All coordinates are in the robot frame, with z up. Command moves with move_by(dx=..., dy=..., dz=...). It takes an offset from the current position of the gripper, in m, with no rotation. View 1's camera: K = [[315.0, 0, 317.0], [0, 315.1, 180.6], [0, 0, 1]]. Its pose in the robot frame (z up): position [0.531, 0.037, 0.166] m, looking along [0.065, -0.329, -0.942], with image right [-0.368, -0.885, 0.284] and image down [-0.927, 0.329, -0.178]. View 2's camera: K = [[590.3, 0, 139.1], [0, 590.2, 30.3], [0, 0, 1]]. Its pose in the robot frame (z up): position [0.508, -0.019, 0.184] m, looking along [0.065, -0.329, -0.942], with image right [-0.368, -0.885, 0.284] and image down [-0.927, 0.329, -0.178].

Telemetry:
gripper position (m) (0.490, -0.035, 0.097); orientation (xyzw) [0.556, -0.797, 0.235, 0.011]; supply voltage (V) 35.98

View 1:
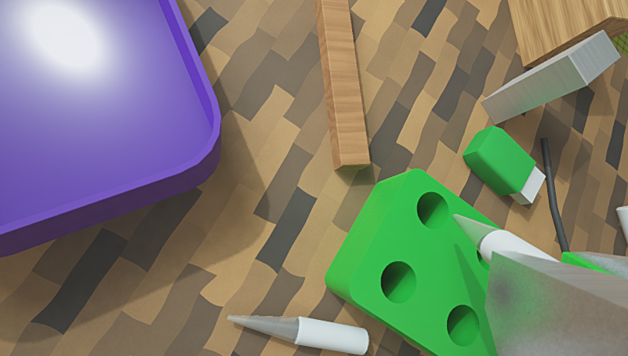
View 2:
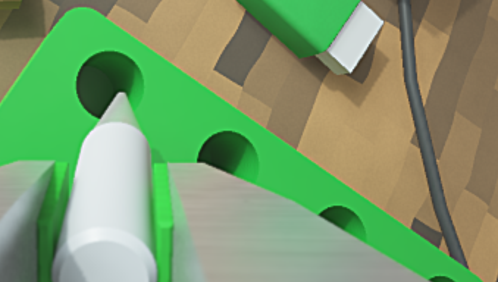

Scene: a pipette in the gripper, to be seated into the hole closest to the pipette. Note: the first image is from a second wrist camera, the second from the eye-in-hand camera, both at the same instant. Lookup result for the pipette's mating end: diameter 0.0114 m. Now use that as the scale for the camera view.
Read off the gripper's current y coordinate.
-0.035 m
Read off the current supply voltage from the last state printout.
35.98 V
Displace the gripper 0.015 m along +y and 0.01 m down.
move_by(dx=0.000, dy=0.015, dz=-0.010)
